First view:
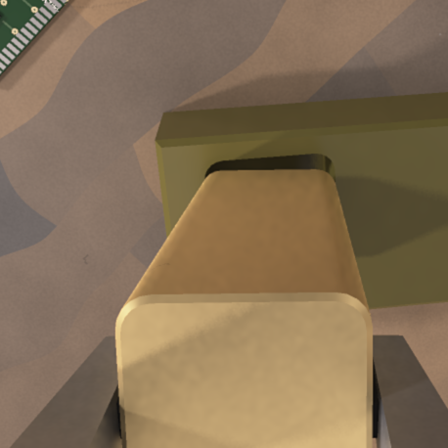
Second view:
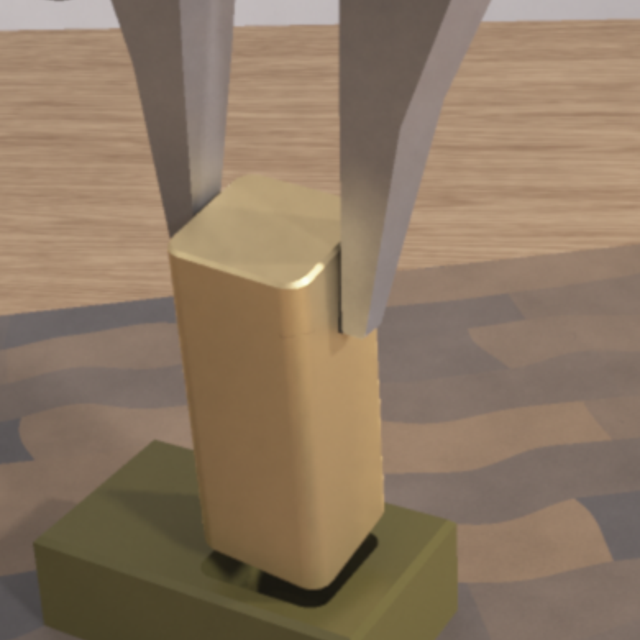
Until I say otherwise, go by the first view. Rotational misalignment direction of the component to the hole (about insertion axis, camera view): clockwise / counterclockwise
clockwise
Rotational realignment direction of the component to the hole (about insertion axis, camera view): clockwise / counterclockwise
counterclockwise
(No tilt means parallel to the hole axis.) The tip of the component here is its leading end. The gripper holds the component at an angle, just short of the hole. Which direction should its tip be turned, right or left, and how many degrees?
Left, 4 degrees
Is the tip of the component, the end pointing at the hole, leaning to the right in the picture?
Yes
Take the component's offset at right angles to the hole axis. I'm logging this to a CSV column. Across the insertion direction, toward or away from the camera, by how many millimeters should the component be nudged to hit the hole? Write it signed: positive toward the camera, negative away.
0.8
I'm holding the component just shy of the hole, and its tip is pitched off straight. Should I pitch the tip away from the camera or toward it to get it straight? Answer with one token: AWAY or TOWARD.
TOWARD
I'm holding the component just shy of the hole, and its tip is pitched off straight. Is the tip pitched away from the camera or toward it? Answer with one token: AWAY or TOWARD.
AWAY
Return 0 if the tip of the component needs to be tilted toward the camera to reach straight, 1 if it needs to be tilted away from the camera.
0
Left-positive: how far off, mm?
1.4 mm
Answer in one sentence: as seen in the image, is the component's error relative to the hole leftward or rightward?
Its error is leftward.
